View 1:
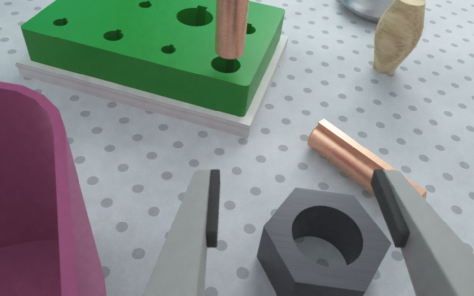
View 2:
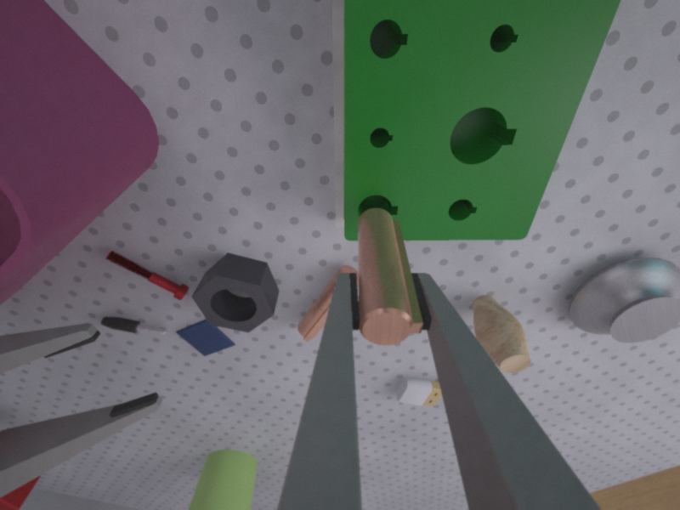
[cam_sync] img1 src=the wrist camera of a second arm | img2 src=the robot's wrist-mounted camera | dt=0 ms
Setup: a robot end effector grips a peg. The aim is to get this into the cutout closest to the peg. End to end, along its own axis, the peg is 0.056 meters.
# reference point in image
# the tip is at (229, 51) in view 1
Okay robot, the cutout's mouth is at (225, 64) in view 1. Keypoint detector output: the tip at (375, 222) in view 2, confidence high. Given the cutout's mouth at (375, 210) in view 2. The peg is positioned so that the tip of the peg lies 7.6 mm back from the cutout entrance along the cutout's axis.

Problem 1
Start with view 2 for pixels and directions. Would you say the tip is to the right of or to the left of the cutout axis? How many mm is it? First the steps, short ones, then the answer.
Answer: Tip at (375, 222), cutout at (375, 210)
Gap along the axis ≈ 7.6 mm
Pushed straight in, it lands at (373, 213)
Its miss has a component of 2.1 px to the left
Scale that way ≈ 2.43 px/mm
Offset = 2.1 / 2.43 = 0.9 mm
So: 0.9 mm left

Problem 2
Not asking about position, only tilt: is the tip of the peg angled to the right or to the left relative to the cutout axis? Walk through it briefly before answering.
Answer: Tip at (375, 222)
50 mm back along its center line: (384, 314)
If it were straight, that would be at (392, 315)
The difference has a component of 7.0 px to the left
At about 3.77 px/mm, that's 7.0 / 3.77 = 1.9 mm
Its rear end leans asin(1.9 / 50) = 2° that way, so its tip points to the right
So: right

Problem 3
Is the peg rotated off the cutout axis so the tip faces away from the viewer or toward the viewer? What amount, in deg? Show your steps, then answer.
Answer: If it were straight, the peg would be seen about 30° from end-on
It's seen about 29° from end-on
Its rear end leans 30 - 29 = 1° toward the viewer, so its tip points away from the viewer
So: 1° away
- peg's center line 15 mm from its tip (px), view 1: (231, 22)
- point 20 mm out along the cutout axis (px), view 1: (229, 26)
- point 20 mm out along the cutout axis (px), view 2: (380, 236)
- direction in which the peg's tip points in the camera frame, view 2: [0.04, -0.57, 0.82]
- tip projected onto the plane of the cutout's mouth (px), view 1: (228, 65)
